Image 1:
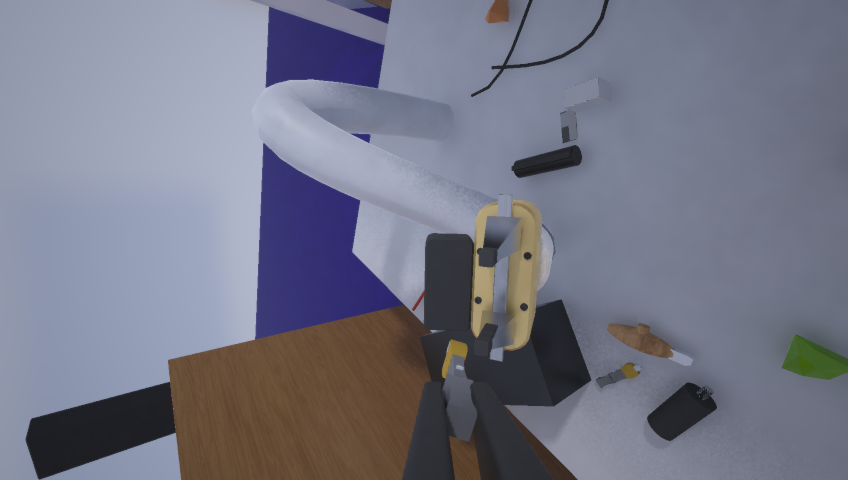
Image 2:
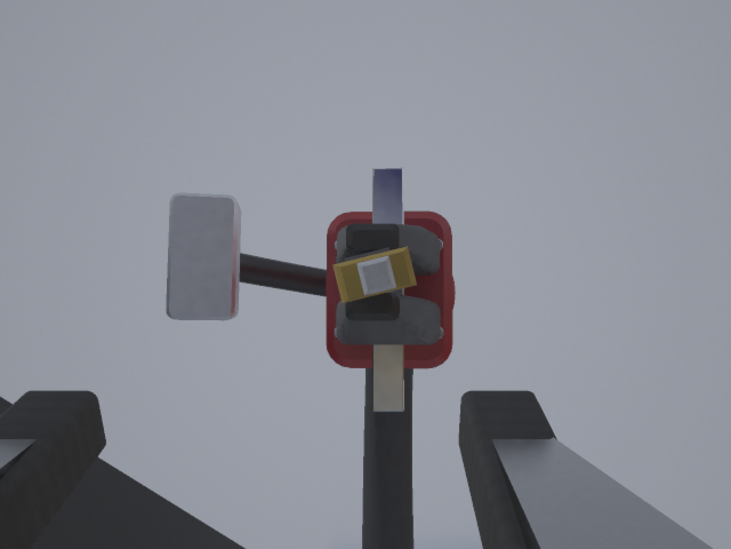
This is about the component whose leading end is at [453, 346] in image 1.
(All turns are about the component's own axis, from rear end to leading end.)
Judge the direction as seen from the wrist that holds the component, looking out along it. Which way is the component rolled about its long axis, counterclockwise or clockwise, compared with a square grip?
Clockwise
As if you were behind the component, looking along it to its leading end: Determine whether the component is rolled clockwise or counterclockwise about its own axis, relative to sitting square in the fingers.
Clockwise
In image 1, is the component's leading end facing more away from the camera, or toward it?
Away
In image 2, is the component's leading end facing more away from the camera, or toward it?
Toward
